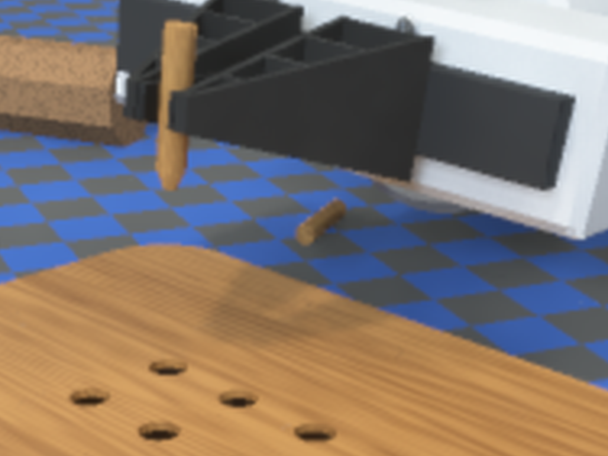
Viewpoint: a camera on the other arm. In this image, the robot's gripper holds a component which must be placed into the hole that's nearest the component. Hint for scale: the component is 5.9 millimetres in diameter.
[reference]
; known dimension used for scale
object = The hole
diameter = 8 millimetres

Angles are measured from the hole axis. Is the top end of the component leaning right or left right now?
Right
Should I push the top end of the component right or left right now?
Left
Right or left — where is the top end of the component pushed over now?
It is pushed over to the right.
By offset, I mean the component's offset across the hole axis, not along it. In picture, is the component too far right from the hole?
Yes
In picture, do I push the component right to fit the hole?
No
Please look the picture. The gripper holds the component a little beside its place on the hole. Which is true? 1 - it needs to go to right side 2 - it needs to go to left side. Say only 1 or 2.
2
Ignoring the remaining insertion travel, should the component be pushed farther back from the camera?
No.
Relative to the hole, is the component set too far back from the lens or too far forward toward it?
Too far back from the lens, 3.2 mm.
